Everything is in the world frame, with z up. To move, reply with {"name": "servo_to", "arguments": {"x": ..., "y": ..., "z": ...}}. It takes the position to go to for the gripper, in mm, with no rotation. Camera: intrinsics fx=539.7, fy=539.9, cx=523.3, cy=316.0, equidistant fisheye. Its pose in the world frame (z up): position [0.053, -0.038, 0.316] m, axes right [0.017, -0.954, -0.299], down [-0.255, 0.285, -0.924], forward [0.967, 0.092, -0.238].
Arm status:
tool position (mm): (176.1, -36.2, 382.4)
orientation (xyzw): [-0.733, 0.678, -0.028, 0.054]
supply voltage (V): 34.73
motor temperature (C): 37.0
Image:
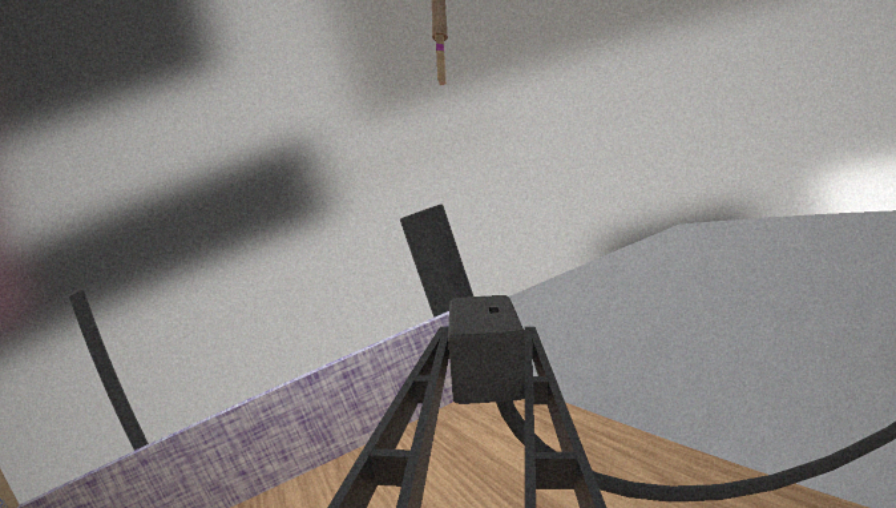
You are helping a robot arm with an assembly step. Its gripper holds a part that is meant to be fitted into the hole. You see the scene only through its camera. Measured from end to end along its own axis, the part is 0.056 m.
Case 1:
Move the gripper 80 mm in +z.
{"name": "servo_to", "arguments": {"x": 176.1, "y": -36.2, "z": 462.4}}
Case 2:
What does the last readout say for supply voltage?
34.73 V
